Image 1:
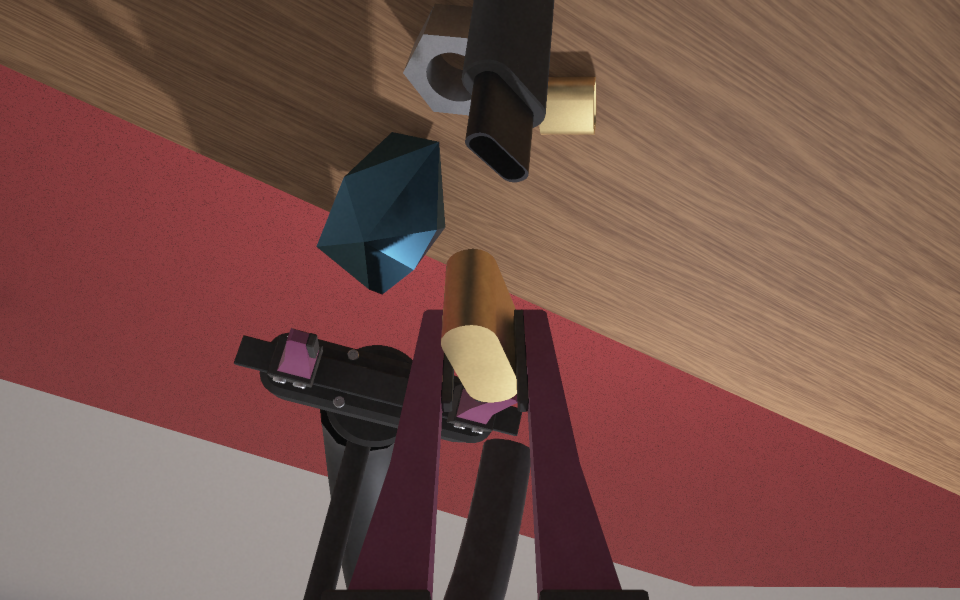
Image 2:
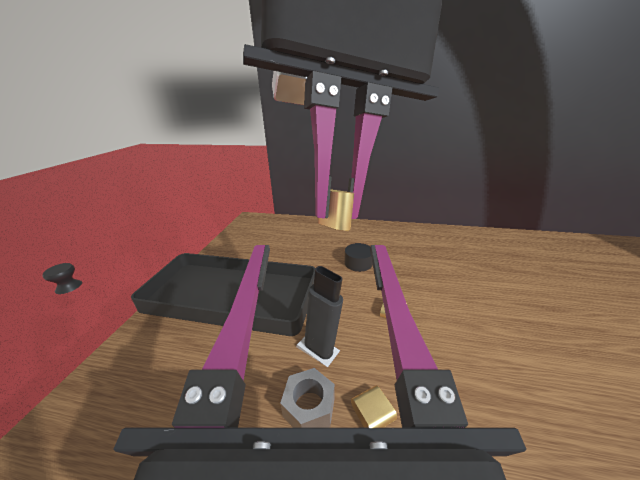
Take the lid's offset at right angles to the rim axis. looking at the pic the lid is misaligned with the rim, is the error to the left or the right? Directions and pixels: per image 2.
to the left
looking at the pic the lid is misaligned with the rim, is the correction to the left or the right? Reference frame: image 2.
to the right
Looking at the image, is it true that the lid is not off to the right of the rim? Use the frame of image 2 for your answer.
Yes
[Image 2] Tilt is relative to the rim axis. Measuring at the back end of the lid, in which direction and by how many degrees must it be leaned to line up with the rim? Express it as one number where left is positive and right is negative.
-3°
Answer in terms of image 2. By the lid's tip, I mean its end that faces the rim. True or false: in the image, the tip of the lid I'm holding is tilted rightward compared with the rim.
True
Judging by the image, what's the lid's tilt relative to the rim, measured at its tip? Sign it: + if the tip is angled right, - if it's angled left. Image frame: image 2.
3°
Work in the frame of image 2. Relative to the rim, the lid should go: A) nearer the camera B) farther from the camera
A
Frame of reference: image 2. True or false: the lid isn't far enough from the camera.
False
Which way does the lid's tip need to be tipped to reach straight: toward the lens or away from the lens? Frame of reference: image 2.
Away from the lens, by 21°.
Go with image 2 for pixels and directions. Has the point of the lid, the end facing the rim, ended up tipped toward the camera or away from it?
Toward the camera
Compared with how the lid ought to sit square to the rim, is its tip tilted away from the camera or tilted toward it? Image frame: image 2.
Toward it
